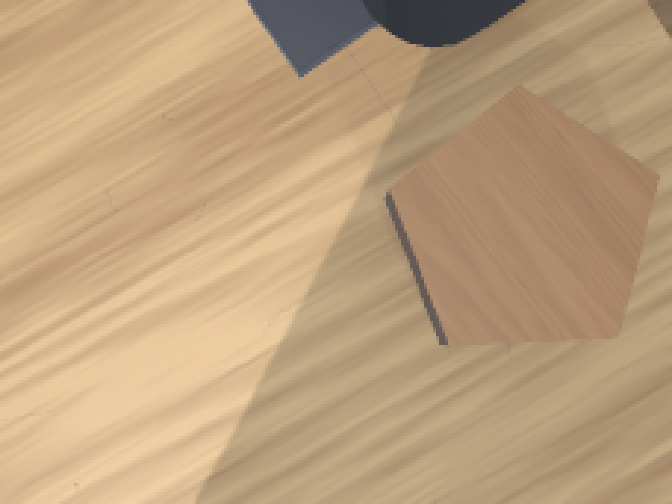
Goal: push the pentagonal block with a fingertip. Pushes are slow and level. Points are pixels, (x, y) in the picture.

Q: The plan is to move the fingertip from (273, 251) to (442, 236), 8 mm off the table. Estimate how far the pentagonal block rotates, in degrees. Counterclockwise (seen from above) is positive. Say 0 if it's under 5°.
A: 0

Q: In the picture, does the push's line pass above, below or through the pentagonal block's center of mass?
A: Through it

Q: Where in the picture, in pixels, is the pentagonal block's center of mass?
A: (519, 230)

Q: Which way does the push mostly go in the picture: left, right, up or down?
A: right
